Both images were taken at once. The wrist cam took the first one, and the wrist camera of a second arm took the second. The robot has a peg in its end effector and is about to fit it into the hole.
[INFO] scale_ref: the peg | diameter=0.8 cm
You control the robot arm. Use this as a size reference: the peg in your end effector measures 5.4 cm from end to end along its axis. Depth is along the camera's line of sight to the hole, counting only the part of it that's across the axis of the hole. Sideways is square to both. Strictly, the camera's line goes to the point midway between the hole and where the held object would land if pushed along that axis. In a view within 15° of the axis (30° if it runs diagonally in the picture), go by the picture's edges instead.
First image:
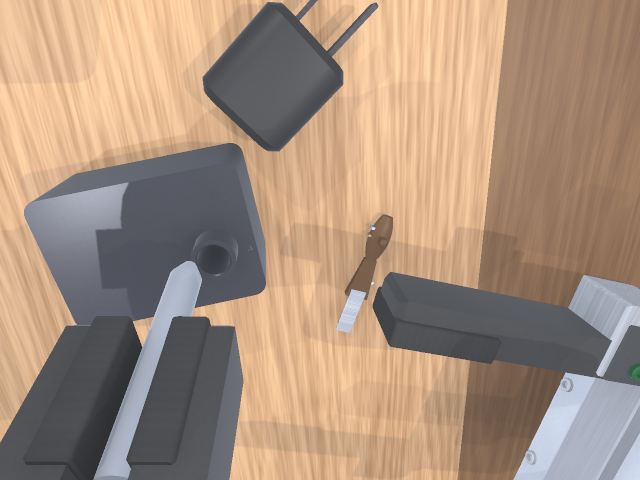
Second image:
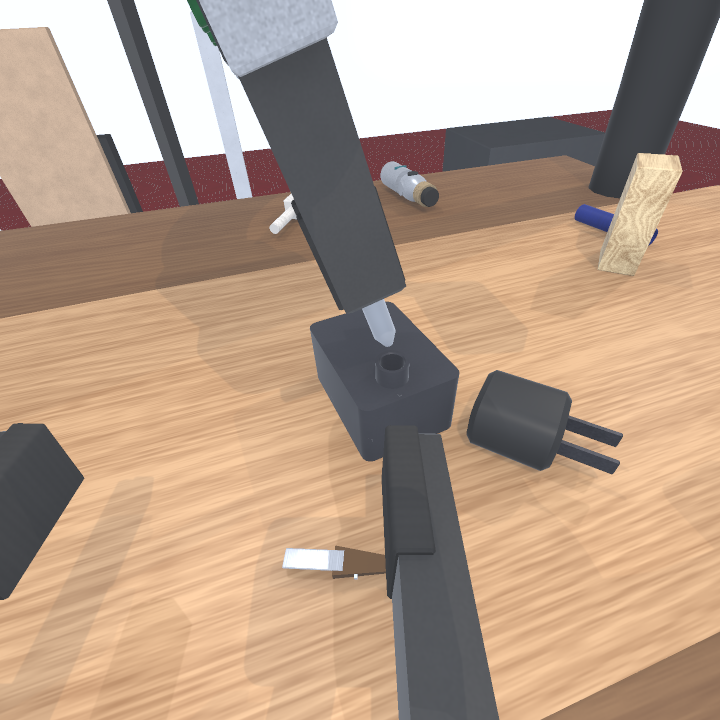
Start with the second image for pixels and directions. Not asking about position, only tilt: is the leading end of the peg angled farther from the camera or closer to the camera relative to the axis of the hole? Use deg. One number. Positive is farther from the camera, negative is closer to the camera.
-1
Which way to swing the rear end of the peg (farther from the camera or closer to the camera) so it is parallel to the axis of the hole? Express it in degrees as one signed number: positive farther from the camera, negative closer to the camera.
-1
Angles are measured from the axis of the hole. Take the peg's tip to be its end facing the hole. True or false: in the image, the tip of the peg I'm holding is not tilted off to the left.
True
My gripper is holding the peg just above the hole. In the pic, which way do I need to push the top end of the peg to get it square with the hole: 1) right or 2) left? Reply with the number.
1
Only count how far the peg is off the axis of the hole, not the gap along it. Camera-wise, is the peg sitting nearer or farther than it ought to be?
farther
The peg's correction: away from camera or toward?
Toward the camera.
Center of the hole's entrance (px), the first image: [213, 260]
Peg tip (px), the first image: [190, 265]
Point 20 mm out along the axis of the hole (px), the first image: [204, 298]
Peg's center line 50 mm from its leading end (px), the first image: [126, 459]
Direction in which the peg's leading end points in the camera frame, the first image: [-0.01, -0.63, 0.78]
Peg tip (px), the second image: [388, 343]
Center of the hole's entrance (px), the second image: [392, 361]
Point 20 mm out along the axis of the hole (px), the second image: [392, 314]
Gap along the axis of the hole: 3 mm
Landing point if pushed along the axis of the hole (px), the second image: [388, 351]
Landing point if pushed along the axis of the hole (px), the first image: [192, 259]
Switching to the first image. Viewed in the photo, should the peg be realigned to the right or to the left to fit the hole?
Right
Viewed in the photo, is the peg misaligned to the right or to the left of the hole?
Left
